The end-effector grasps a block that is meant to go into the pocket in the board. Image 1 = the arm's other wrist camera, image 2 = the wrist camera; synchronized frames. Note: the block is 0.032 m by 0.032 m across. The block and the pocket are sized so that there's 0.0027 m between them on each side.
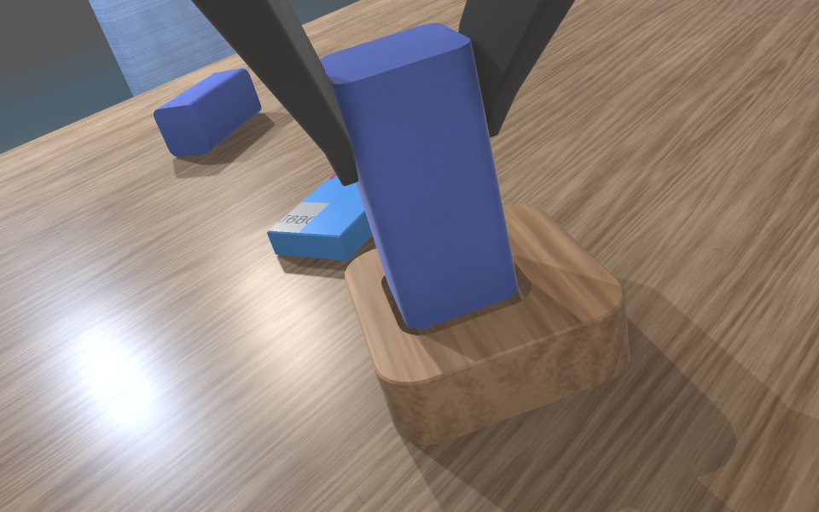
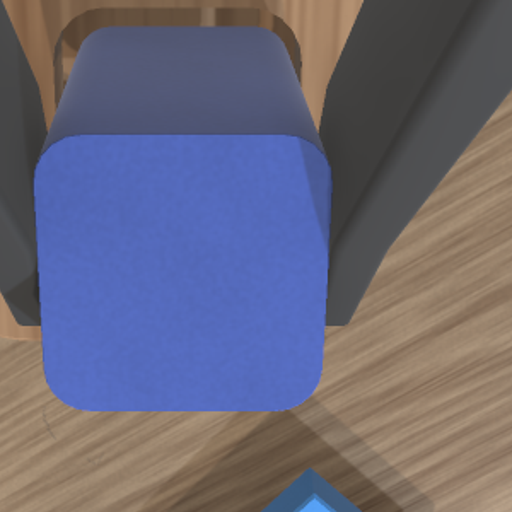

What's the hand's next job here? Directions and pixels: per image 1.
It's lined up and straight, so guide it straight in.
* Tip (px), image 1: (449,283)
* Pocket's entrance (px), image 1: (452,283)
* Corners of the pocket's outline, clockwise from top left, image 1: (376,273), (491,233), (541,294), (405,343)
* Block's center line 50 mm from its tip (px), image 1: (407,117)
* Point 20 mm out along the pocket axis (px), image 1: (437,222)
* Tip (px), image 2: (182,135)
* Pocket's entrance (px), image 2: (177,135)
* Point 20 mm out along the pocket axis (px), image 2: (176,170)
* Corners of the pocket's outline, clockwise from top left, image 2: (50,7), (304,7), (293,253), (62,252)
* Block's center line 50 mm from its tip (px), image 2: (182,235)
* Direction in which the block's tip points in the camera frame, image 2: [0.00, -0.49, 0.87]
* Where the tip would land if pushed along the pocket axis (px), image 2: (182,134)
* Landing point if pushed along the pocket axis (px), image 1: (449,284)
